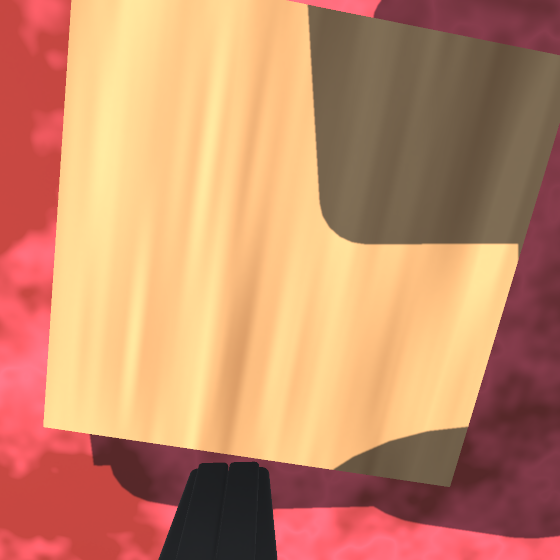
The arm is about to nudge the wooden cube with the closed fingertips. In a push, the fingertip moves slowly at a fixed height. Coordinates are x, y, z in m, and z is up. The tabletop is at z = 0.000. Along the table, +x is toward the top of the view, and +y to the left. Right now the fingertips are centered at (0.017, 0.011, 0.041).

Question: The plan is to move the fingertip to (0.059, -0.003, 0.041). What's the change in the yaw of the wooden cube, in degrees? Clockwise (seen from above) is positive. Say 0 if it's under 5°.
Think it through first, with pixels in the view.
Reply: The push goes from (231, 517) to (303, 316).
In the view, it goes mostly up.
The center of mass is at (283, 227). Projected to the push's height, it's at (284, 236).
The push's line passes right of the center of mass.
Pushing up, right of the center of mass, turns it counterclockwise.
Answer: -13
